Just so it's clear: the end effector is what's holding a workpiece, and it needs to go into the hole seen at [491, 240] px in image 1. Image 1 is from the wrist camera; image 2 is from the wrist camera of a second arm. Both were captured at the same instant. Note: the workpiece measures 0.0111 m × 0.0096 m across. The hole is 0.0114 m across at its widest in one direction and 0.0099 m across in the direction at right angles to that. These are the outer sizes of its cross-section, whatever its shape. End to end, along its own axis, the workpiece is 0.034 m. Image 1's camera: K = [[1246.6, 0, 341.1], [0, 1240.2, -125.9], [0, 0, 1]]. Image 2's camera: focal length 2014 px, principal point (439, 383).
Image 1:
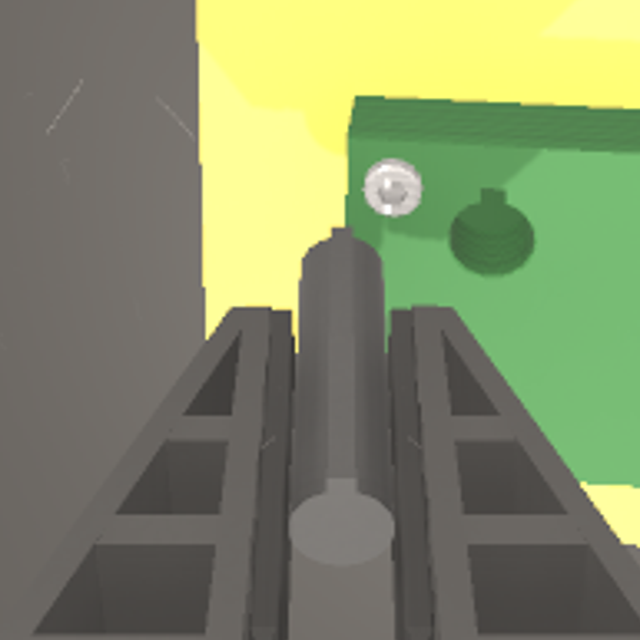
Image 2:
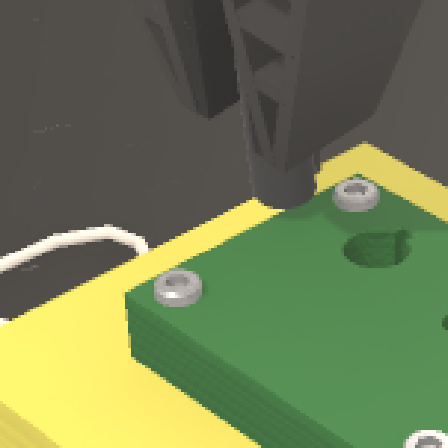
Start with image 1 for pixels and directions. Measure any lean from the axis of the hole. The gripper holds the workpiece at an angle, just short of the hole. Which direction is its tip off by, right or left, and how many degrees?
Left, 6 degrees

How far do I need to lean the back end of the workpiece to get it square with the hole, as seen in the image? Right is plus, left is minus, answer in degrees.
-6°

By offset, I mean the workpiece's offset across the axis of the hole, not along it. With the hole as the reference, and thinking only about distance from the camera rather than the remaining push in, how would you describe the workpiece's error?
Further from the camera than the target

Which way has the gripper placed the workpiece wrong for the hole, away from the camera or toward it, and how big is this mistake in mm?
Away from the camera, 3.1 mm.

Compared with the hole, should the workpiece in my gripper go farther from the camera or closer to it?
It should go closer to the camera.

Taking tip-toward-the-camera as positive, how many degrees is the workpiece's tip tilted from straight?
8 degrees

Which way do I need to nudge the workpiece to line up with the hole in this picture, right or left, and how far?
Right, 17.0 mm

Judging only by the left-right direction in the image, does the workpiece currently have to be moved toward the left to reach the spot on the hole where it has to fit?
No
